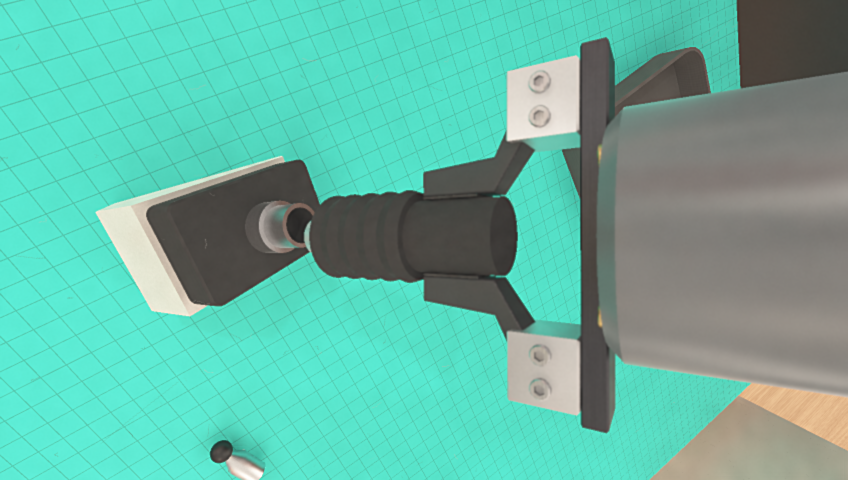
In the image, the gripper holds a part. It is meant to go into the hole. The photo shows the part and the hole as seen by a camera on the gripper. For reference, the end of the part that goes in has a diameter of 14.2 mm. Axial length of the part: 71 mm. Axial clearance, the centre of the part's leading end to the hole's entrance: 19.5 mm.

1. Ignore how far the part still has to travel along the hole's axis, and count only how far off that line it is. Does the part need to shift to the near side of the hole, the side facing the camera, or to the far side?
far

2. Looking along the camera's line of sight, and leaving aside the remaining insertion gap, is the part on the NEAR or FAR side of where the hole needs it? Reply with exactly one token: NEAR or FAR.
NEAR

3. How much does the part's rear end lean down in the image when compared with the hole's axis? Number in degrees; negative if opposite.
+2

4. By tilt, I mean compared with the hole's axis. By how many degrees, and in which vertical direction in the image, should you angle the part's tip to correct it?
2° down

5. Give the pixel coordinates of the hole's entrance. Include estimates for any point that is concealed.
(301, 225)

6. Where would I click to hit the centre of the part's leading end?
(318, 236)

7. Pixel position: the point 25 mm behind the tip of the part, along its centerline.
(372, 236)

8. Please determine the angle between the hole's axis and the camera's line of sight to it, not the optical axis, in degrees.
40°

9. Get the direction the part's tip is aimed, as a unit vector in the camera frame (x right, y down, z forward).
[-0.86, 0.00, 0.52]

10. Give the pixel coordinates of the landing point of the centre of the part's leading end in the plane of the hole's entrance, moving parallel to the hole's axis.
(284, 238)
